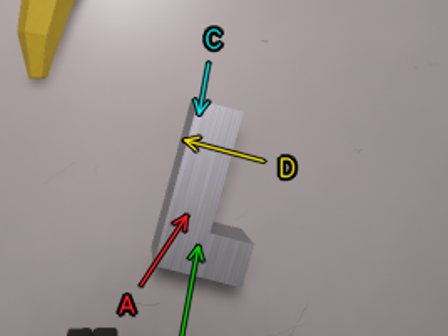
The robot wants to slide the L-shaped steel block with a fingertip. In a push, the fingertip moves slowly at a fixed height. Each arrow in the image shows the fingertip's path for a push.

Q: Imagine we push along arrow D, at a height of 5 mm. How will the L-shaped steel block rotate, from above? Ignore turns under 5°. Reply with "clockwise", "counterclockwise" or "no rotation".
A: counterclockwise
